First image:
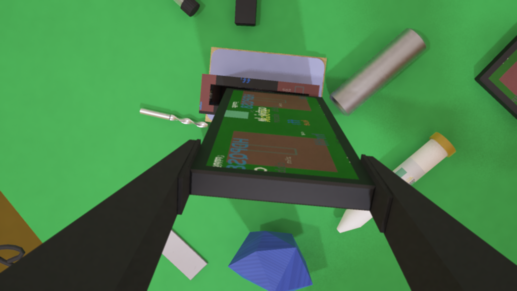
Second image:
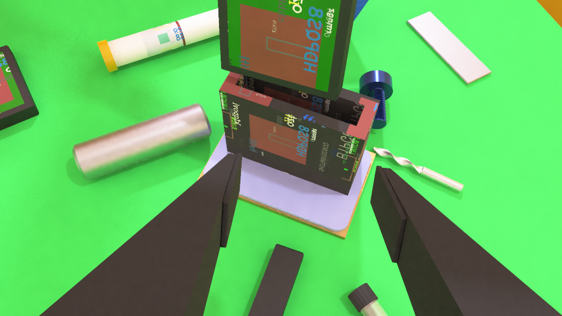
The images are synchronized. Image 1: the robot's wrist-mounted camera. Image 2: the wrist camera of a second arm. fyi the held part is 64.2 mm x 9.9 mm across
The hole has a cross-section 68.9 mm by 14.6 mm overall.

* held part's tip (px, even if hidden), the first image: (273, 99)
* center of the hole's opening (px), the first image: (258, 99)
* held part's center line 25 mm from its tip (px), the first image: (274, 108)
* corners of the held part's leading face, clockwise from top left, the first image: (228, 89), (320, 98), (318, 109), (227, 100)
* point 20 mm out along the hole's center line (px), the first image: (256, 99)
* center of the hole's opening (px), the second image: (299, 95)
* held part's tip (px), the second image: (280, 80)
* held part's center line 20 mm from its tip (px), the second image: (282, 47)
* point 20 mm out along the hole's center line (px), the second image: (301, 69)
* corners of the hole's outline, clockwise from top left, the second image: (246, 66), (364, 105), (356, 126), (235, 84)
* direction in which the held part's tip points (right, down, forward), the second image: [-0.05, 0.70, 0.71]
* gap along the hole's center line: 7.9 mm
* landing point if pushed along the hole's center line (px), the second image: (280, 90)
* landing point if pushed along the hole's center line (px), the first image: (274, 99)
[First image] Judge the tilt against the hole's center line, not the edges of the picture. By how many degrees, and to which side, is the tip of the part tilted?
2° to the left
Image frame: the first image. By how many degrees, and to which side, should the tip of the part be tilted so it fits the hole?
2° to the right
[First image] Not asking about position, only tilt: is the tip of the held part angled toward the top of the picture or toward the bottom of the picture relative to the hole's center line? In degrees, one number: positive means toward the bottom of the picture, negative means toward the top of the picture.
-13
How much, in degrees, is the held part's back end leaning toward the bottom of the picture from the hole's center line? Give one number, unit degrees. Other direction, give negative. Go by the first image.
+13
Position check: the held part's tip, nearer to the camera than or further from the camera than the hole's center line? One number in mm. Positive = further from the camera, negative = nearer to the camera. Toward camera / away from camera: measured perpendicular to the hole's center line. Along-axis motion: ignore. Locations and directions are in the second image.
+2.4
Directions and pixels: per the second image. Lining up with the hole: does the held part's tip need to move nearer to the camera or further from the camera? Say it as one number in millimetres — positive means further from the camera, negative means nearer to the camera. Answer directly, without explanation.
-2.4
